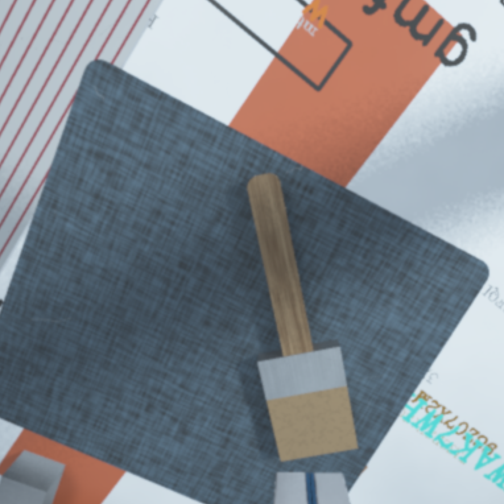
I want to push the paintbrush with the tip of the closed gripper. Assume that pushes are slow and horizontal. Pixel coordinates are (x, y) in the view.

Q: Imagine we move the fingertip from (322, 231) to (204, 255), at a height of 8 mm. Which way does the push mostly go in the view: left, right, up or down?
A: left

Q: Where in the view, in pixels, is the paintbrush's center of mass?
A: (298, 353)

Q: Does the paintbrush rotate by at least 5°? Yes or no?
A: Yes
